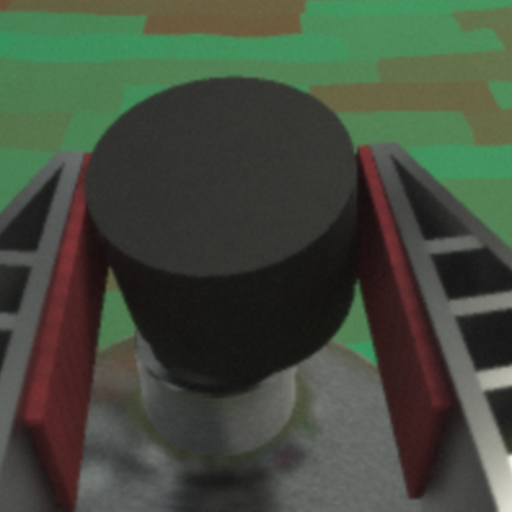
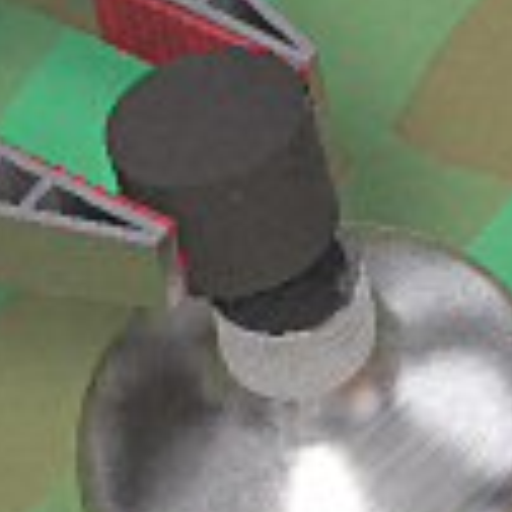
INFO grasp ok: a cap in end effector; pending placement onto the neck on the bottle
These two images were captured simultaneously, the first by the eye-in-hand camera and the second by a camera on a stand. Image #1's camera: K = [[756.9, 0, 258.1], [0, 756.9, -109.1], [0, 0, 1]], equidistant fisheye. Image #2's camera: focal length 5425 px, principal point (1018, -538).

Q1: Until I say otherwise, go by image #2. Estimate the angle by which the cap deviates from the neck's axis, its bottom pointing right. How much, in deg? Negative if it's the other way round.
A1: +4
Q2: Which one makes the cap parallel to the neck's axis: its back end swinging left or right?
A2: right
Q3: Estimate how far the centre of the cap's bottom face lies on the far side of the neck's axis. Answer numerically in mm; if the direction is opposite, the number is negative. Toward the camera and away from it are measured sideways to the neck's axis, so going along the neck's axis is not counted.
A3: -0.5
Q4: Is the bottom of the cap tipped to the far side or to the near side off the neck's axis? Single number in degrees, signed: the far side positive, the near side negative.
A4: -11
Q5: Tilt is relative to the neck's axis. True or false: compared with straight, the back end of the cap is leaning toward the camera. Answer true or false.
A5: false
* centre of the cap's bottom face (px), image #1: (240, 281)
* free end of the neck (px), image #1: (214, 333)
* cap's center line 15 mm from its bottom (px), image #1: (222, 189)
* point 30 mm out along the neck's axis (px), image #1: (202, 120)
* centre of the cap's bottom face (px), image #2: (241, 229)
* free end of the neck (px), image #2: (285, 273)
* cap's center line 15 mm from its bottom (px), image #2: (211, 136)
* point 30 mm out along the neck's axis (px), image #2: (251, 120)
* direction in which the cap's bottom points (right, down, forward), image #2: [0.14, 0.80, 0.58]
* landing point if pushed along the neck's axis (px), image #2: (254, 284)
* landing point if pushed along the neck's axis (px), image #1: (242, 347)
